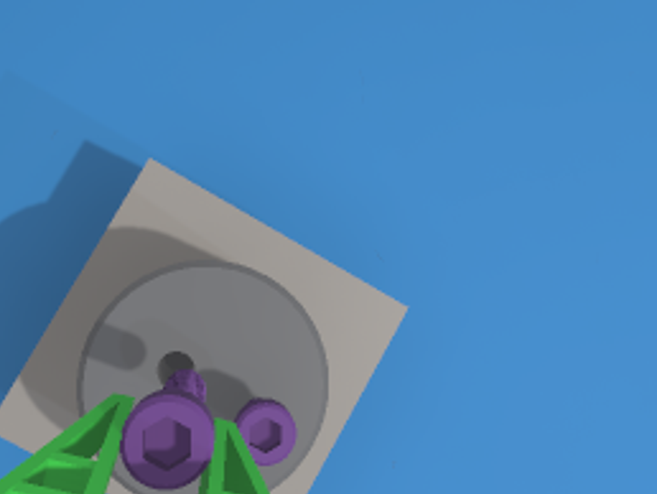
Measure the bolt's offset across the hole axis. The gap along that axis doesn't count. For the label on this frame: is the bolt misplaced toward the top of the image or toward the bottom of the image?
Bottom

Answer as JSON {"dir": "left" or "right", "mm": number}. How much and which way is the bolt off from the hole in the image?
{"dir": "right", "mm": 2.7}

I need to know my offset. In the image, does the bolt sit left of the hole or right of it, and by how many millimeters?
Right of it, 2.7 mm
